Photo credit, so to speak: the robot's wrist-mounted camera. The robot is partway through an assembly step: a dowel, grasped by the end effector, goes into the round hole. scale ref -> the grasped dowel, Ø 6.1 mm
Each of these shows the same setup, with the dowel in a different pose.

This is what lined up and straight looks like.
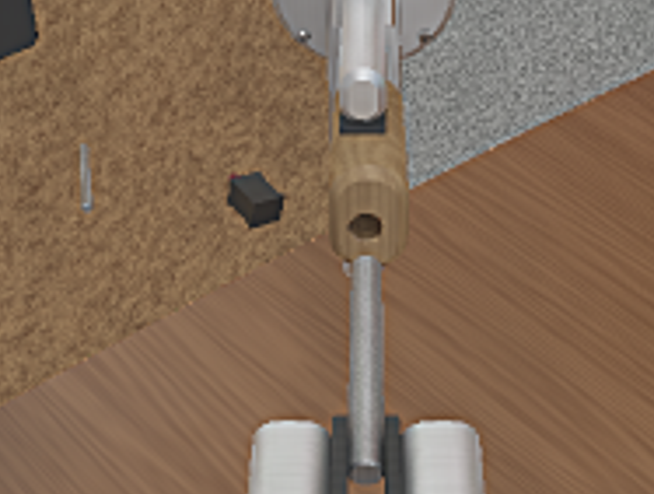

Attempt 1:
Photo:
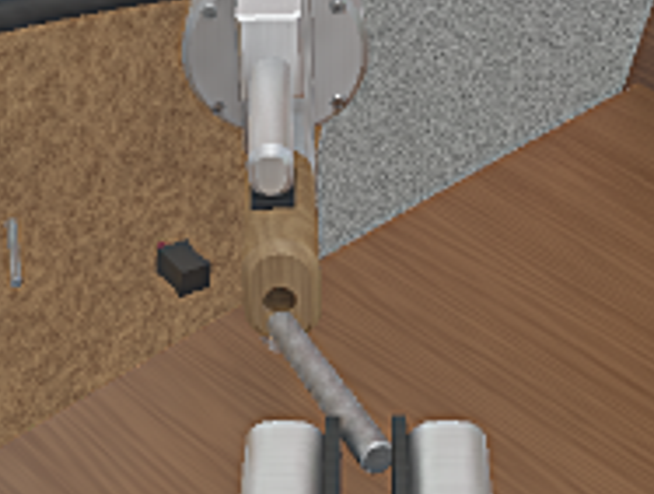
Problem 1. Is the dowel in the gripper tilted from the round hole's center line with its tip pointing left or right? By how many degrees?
16 degrees left
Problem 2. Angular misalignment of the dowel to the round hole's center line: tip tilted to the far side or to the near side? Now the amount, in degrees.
13 degrees to the far side
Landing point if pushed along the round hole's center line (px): (279, 296)
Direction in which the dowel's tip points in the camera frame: [-0.36, -0.40, 0.84]

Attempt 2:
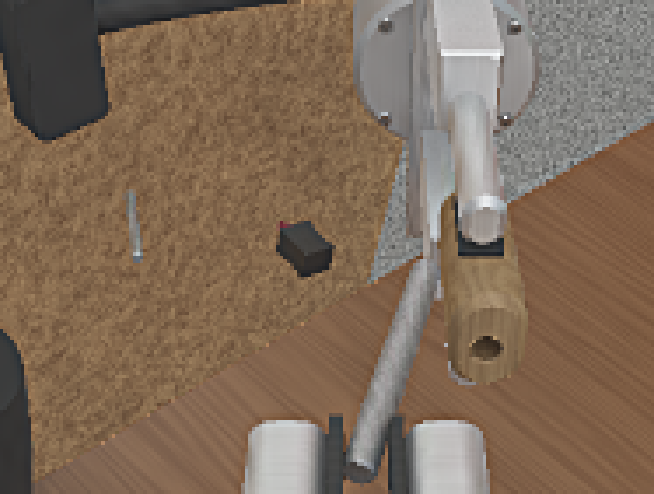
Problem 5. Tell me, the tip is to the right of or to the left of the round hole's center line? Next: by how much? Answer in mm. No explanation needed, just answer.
10.6 mm left
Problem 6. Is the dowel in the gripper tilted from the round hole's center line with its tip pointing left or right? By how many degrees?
14 degrees right
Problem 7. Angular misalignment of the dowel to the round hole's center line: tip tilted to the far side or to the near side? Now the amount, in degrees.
2 degrees to the far side
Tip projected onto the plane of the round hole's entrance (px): (426, 260)
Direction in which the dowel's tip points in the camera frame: [0.24, -0.63, 0.74]
